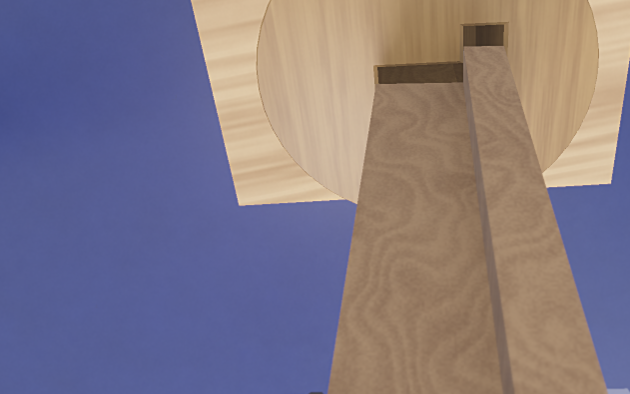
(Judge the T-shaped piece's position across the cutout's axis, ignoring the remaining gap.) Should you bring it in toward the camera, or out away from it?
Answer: In toward the camera
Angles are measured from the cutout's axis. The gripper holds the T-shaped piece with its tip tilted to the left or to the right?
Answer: The tip is tilted to the right.
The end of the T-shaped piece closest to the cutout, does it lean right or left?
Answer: It leans right.
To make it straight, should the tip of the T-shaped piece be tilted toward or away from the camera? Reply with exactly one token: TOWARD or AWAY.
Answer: AWAY
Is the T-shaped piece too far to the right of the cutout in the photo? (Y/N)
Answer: N
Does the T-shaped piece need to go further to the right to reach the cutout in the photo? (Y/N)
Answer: Y
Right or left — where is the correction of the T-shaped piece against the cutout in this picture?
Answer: Right
